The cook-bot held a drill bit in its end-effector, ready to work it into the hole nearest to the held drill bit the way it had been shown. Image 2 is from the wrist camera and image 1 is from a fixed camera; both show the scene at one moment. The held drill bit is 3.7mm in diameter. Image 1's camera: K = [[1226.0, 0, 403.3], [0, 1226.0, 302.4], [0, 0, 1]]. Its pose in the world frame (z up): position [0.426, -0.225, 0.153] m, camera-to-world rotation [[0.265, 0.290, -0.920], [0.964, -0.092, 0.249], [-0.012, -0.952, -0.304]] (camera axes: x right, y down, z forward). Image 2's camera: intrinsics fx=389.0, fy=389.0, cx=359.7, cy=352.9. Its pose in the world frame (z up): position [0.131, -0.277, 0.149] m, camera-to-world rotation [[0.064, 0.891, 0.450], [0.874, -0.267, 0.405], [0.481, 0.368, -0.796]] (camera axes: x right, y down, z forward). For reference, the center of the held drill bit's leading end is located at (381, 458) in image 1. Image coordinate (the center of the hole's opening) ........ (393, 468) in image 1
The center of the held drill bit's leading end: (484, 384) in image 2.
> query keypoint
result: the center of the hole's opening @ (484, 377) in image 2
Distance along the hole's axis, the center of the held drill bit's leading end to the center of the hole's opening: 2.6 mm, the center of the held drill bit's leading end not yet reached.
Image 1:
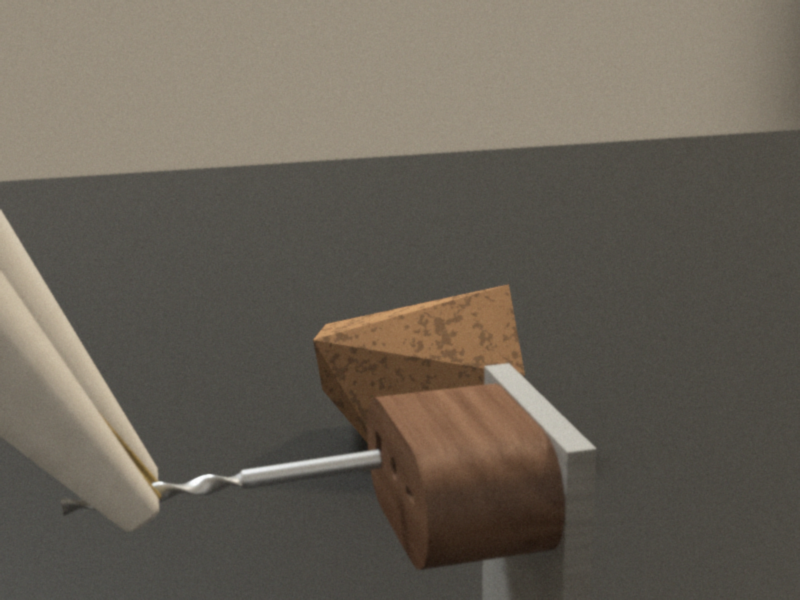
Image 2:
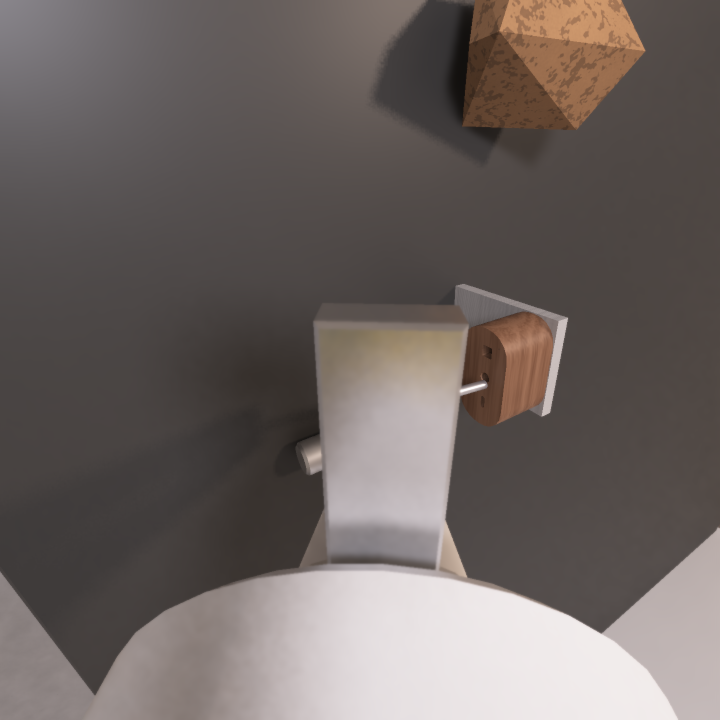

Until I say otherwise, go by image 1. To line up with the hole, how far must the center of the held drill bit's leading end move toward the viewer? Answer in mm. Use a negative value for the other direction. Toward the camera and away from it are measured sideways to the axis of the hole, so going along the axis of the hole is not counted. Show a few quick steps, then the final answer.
Image 1: leading end at (381, 458), hole at (393, 468)
Image 2: leading end at (484, 384), hole at (484, 377)
Let g be the gap along the axis, d the offset away from image 1's camera, and s the offset downward in image 1
s ≈ -2.2 mm
In image 1 it looks 2.1 mm out along the axis: 0.97 g + 0.23 d = 2.1
In image 2 it looks 2.4 mm across the axis (down is positive): -0.97 d - 0.25 s = 2.4
Solving: g = 2.6 mm, d = -1.9 mm
So: -1.9
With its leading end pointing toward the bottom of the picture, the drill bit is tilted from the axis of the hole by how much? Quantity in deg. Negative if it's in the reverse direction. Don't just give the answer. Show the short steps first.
Leading end at (381, 458)
50 mm back along its center line: (118, 498)
If it were straight, that would be at (116, 492)
The difference has a component of 6.1 px toward the bottom of the picture
At about 5.46 px/mm, that's 6.1 / 5.46 = 1.1 mm
Its back end leans asin(1.1 / 50) = 1° that way, so its leading end points toward the top of the picture
So: -1
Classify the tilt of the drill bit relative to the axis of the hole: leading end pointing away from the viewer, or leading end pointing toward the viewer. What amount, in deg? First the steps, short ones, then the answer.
If it were straight, the drill bit would be seen about 77° from end-on
It's seen about 82° from end-on
Its back end leans 82 - 77 = 5° away from the viewer, so its leading end points toward the viewer
So: 5° toward
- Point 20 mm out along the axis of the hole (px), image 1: (292, 481)
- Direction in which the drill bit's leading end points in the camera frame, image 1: [0.98, -0.13, 0.17]
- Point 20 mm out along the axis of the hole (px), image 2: (446, 392)
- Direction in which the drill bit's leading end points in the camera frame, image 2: [0.90, -0.19, 0.39]
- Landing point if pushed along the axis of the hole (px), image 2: (489, 382)
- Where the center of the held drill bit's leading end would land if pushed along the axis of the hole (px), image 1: (394, 457)
